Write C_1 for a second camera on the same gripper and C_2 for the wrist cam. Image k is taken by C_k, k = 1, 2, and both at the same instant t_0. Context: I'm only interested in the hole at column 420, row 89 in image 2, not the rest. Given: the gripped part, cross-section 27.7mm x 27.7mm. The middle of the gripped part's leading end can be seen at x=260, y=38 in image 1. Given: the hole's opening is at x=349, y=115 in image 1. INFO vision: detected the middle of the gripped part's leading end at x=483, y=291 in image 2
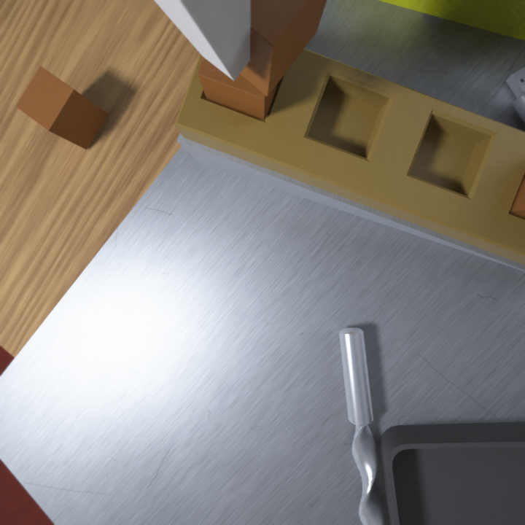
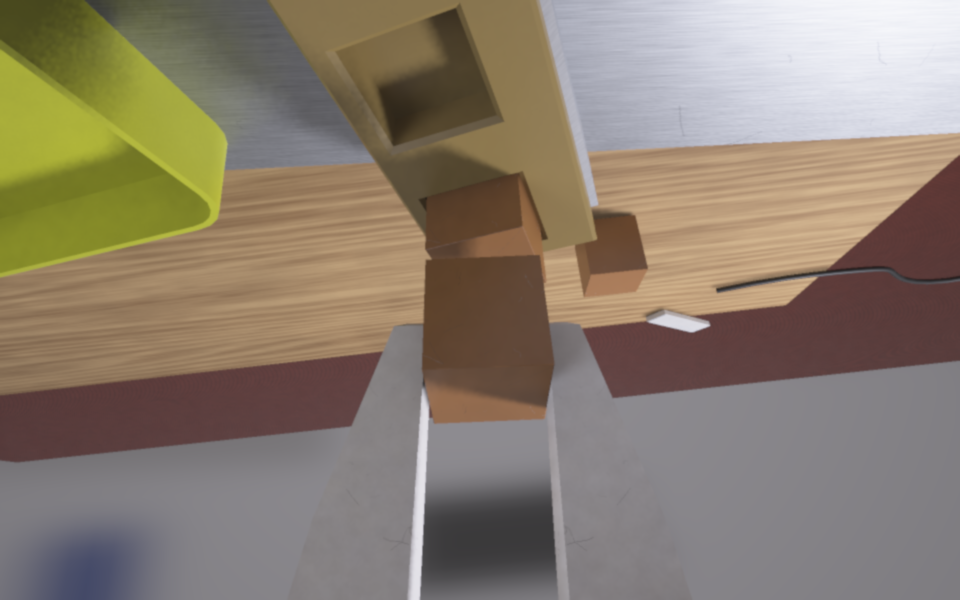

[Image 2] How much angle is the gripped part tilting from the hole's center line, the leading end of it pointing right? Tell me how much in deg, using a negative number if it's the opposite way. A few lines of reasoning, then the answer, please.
Leading end at x=483, y=291
30 mm back along its center line: x=488, y=395
If it were straight, that would be at x=487, y=398
The difference has a component of 0.5 px right
At about 4.34 px/mm, that's 0.5 / 4.34 = 0.1 mm
Its rear end leans asin(0.1 / 30) = 0° that way
Answer: 0
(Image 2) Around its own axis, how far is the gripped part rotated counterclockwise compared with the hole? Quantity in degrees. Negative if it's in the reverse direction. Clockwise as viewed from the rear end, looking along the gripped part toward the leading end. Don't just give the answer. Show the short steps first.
Across its leading end, its midline runs from x=430, y=293 to x=536, y=289
Matched to the hole, that would run from x=434, y=302 to x=534, y=279
So it's rolled about 18° clockwise
Answer: -18
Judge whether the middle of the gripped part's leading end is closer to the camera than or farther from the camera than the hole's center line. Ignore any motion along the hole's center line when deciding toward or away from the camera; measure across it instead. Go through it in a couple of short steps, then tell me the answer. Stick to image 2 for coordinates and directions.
Image 2: leading end at x=483, y=291, hole at x=420, y=89
Image 1: leading end at x=260, y=38, hole at x=349, y=115
Let g be the gap along the axis, d the offset away from image 2's camera, and s the offset to the right in image 2
s ≈ 15.4 mm
In image 2 it looks 48.0 mm out along the axis: 0.58 g + 0.81 d - 0.08 s = 48.0
In image 1 it looks -40.3 mm across the axis (right is positive): -0.99 d - 0.14 s = -40.3
Solving: g = 31.1 mm, d = 38.5 mm
Answer: Farther
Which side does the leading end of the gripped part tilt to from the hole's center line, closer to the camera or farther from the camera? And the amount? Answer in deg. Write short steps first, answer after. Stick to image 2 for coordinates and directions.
Leading end at x=483, y=291
30 mm back along its center line: x=488, y=395
If it were straight, that would be at x=487, y=398
The difference has a component of 2.9 px closer to the camera
At about 1.74 px/mm, that's 2.9 / 1.74 = 1.7 mm
Its rear end leans asin(1.7 / 30) = 3° that way, so its leading end points farther from the camera
Answer: Farther, 3°
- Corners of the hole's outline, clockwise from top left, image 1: x=330, y=73, x=391, y=96, x=367, y=157, x=307, y=135
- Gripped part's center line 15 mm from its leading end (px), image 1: x=261, y=8
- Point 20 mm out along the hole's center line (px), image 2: x=417, y=147
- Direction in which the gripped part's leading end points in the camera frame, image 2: [-0.03, -0.80, 0.60]
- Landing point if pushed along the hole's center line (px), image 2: x=480, y=203
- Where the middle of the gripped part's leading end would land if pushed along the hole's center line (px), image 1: x=261, y=84
